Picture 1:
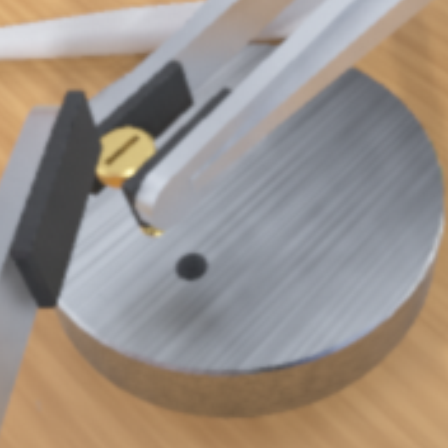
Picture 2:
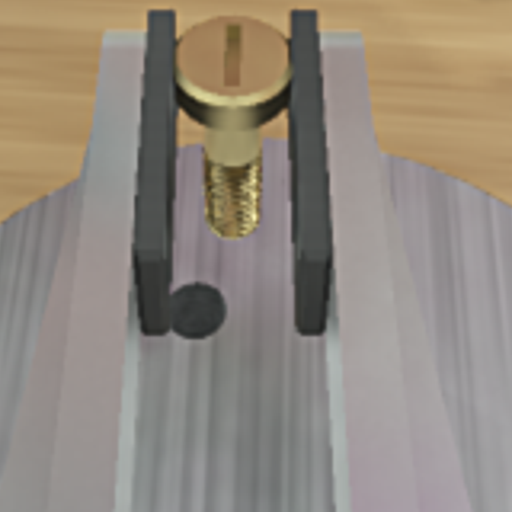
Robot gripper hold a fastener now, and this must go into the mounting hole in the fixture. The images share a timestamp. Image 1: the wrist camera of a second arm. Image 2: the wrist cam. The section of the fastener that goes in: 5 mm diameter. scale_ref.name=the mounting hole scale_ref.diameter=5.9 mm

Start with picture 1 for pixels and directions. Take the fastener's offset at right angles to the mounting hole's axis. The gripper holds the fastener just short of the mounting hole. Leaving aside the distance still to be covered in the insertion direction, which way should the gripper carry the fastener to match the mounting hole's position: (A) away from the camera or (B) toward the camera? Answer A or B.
B

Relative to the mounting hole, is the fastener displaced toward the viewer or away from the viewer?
Away from the viewer

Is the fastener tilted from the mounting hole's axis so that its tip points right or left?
Right

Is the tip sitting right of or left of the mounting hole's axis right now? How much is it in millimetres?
5 mm left

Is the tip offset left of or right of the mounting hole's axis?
Left
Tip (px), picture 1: (155, 224)
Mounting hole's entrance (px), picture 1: (191, 266)
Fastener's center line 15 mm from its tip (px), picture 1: (132, 172)
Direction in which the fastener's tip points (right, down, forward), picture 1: [0.05, 0.65, 0.76]
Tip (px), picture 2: (232, 217)
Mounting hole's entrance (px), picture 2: (195, 310)
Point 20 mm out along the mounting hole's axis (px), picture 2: (174, 199)
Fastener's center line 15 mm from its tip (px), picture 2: (232, 105)
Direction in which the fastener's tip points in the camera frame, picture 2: [0.00, 0.70, 0.71]
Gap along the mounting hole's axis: 12 mm
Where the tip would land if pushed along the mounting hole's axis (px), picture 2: (241, 283)
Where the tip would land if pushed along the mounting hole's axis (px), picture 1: (163, 264)

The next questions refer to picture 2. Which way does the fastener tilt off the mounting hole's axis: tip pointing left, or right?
Left

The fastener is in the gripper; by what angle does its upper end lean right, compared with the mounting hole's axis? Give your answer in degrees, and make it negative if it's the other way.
+4

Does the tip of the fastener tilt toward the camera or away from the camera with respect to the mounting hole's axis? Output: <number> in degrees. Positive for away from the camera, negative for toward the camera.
-5

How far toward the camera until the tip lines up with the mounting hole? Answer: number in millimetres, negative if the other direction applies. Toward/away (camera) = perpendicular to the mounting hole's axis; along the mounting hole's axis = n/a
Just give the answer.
+2

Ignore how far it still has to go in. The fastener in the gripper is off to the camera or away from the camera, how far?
Away from the camera, 2 mm.

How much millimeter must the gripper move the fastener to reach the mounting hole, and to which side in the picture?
5 mm to the left

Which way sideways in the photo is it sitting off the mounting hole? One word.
right
